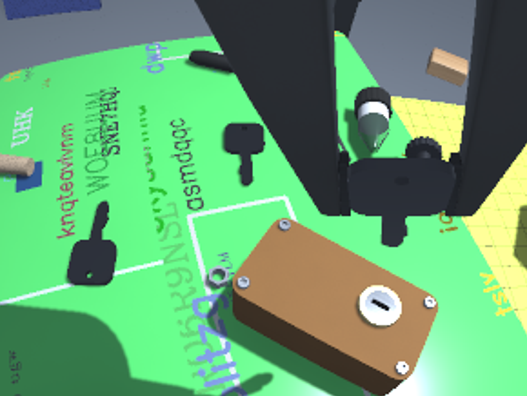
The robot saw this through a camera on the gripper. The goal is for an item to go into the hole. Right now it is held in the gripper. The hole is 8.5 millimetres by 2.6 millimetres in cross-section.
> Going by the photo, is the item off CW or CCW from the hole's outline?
It's off 25° CCW.
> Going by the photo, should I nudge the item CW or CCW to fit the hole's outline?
Nudge it 25° CW.
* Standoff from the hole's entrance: 54.6 mm
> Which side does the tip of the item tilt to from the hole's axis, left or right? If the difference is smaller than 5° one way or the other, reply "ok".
Right
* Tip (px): [393, 244]
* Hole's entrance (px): [380, 304]
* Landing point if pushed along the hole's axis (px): [353, 313]
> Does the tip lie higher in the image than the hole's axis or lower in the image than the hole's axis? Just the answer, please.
Lower
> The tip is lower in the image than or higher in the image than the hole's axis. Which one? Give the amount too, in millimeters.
Lower, 5.8 mm
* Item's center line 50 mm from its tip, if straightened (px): [456, 133]
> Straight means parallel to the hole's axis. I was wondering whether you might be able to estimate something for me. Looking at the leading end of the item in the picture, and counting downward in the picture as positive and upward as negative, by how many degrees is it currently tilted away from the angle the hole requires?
-14°
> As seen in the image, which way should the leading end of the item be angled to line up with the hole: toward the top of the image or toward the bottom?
bottom
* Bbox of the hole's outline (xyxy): [370, 298, 390, 311]
